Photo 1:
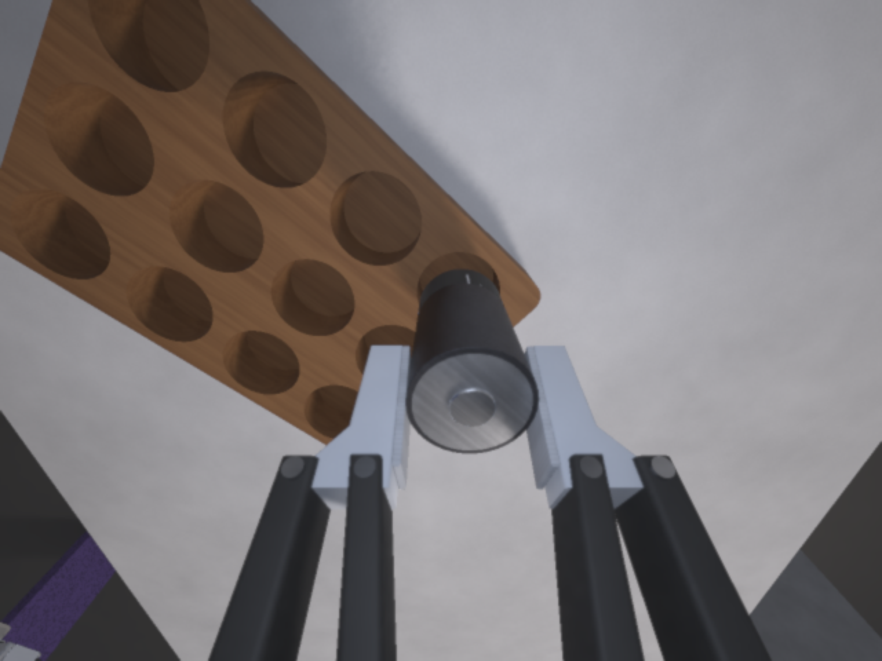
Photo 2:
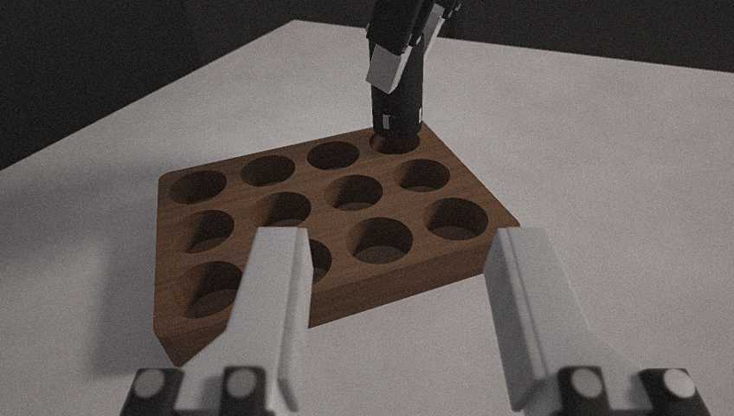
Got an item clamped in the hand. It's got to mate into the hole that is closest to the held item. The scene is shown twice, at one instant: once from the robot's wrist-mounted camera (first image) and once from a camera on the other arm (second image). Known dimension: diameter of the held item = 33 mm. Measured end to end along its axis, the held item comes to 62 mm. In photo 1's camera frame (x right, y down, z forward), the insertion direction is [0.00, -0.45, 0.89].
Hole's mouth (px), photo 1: (458, 293)
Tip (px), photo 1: (460, 308)
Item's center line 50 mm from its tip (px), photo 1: (468, 380)
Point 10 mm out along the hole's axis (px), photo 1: (459, 302)
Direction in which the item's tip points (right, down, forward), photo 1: [0.00, -0.45, 0.89]
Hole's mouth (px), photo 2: (394, 140)
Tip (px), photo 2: (397, 127)
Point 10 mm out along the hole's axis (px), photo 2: (394, 128)
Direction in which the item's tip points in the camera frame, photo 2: [0.06, 0.77, 0.63]
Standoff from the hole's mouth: 11 mm
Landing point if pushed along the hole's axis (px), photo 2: (397, 141)
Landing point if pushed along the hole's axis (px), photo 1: (458, 298)
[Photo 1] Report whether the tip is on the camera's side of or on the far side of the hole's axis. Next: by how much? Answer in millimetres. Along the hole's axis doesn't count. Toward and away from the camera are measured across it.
Far side, 2 mm
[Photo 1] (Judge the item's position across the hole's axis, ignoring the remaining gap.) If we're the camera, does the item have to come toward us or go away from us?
toward us
